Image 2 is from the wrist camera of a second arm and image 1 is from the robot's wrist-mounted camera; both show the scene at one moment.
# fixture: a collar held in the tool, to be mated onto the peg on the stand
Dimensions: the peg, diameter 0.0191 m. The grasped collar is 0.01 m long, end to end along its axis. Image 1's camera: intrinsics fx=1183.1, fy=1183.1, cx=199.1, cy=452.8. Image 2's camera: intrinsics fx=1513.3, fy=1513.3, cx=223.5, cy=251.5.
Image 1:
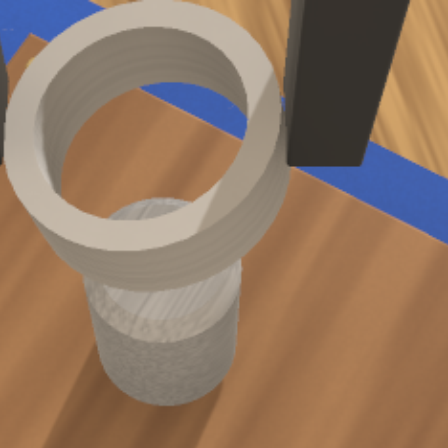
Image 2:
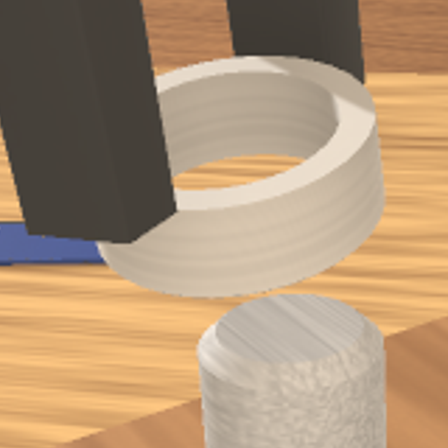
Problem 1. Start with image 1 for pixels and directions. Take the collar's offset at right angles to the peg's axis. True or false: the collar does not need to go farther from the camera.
True

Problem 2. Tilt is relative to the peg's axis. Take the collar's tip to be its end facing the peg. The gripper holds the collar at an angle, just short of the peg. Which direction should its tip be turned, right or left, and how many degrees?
Left, 10 degrees
